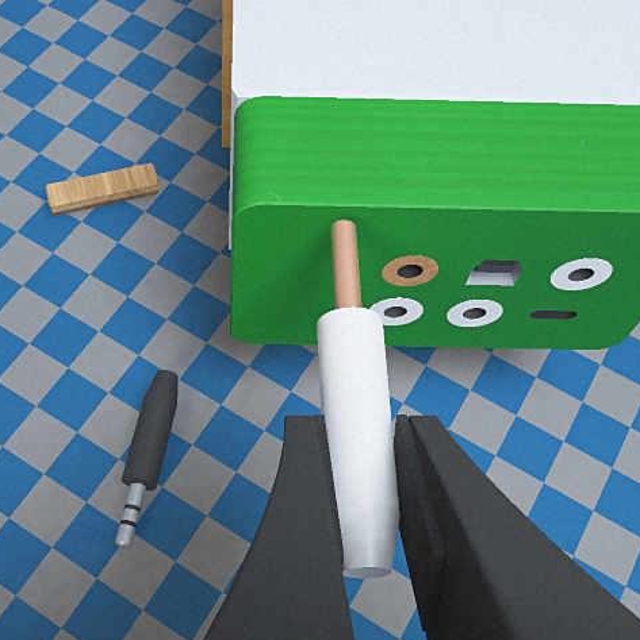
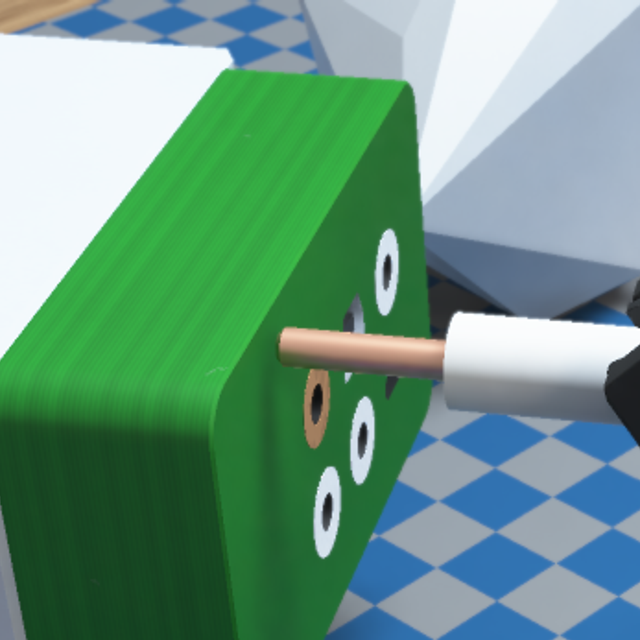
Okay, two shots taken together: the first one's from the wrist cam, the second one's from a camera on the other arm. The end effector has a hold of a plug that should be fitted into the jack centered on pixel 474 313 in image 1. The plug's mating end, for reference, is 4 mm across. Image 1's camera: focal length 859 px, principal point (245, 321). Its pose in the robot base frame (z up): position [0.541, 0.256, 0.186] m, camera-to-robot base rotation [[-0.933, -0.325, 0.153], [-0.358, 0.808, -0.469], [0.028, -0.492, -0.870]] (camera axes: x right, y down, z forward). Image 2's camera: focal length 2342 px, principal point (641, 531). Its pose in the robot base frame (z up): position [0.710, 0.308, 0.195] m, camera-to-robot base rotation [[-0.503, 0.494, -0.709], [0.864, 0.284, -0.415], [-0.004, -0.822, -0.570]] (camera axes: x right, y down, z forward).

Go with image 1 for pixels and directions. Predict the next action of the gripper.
Move the plug 0.021 m right and 0.036 m away from the camera. Then slide it straight in.

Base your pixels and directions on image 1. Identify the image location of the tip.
(342, 224)

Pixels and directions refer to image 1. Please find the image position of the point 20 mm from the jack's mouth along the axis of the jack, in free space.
(488, 410)

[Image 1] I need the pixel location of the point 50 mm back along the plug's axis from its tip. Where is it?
(364, 537)

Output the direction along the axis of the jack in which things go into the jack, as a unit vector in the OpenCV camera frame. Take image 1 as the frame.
[0.01, -0.87, 0.49]

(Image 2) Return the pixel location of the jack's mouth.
(362, 440)

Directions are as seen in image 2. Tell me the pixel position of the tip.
(279, 346)

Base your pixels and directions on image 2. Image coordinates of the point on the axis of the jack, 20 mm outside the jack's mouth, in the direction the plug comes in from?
(528, 455)

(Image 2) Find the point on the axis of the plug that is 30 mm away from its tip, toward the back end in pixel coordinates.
(573, 371)

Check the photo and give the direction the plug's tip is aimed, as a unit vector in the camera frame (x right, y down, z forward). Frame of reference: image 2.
[-0.99, -0.09, 0.13]

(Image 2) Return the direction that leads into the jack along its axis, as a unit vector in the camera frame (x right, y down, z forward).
[-0.99, -0.09, 0.14]

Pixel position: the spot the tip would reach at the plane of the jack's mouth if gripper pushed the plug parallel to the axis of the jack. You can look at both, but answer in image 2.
(265, 345)

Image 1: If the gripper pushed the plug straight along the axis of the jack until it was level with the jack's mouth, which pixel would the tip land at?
(342, 217)
